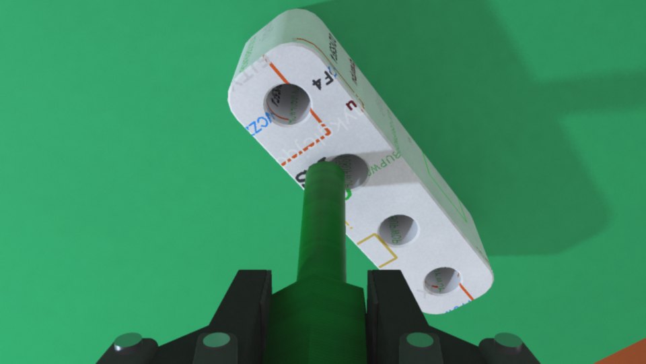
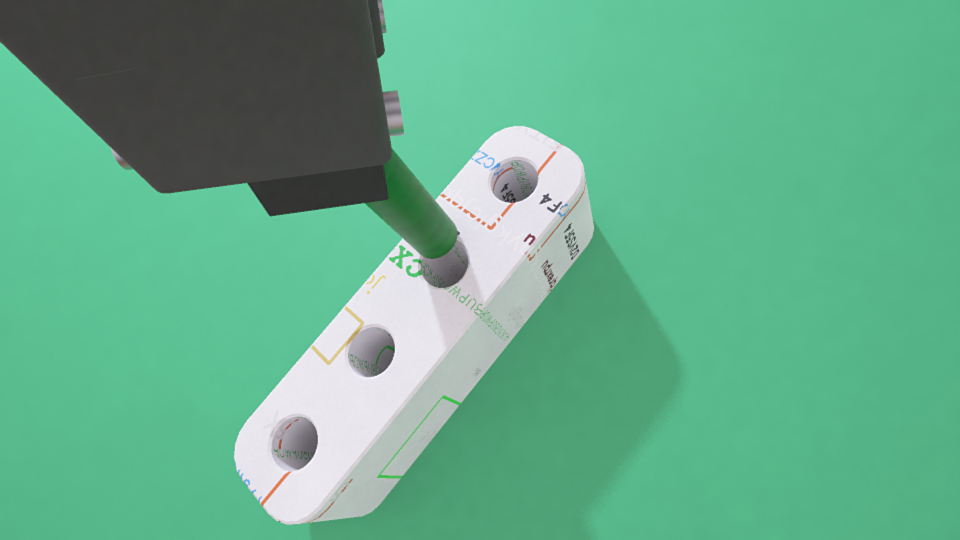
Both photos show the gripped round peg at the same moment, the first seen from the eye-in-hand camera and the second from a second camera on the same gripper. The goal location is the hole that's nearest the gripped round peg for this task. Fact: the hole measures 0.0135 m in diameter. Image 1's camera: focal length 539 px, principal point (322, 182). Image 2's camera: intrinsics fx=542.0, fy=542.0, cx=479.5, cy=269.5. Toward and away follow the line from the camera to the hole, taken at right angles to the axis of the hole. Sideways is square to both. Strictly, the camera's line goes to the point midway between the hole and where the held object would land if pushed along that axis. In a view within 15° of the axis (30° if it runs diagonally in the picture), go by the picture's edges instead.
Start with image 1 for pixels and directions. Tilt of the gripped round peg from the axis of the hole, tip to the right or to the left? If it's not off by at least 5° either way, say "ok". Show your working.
Tip at (325, 174)
50 mm back along its center line: (321, 292)
If it were straight, that would be at (326, 285)
The difference has a component of 5.5 px to the left
At about 4.08 px/mm, that's 5.5 / 4.08 = 1.3 mm
Its rear end leans asin(1.3 / 50) = 1° that way, so its tip points to the right
Answer: ok
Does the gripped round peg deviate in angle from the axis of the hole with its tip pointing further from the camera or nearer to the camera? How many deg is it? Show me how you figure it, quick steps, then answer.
If it were straight, the gripped round peg would be seen about 33° from end-on
It's seen about 36° from end-on
Its rear end leans 36 - 33 = 3° further from the camera, so its tip points nearer to the camera
Answer: Nearer, 3°
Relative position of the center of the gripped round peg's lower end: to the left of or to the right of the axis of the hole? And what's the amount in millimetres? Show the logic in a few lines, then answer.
Tip at (325, 174), hole at (347, 173)
Gap along the axis ≈ 0.4 mm
Pushed straight in, it lands at (325, 173)
Its miss has a component of 22.2 px to the left
Scale that way ≈ 3.11 px/mm
Offset = 22.2 / 3.11 = 7.1 mm
Answer: Left, 7.1 mm
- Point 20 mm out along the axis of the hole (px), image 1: (350, 210)
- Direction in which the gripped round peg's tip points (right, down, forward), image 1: [0.02, -0.59, 0.80]
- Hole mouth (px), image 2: (443, 263)
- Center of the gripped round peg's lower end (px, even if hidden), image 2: (438, 239)
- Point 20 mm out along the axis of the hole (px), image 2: (416, 232)
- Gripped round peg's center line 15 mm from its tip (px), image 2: (414, 215)
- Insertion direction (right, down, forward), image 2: [0.26, 0.35, 0.90]
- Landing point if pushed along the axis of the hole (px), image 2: (438, 240)
